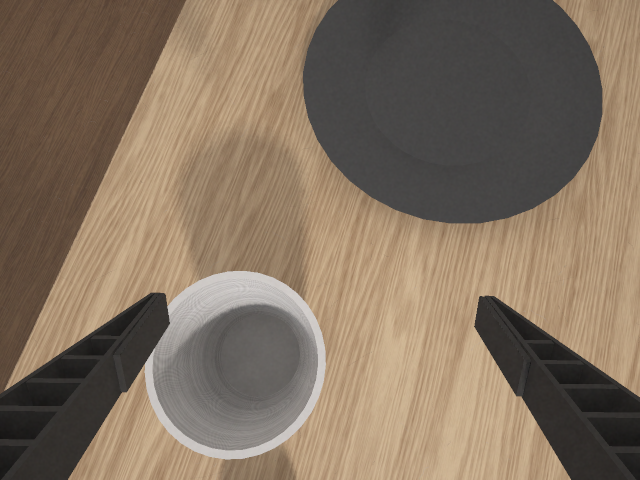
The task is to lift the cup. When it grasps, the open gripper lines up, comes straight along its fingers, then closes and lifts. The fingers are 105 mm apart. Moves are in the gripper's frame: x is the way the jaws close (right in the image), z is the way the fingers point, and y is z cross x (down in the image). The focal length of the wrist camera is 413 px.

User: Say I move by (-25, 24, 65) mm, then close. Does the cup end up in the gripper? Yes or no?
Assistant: No
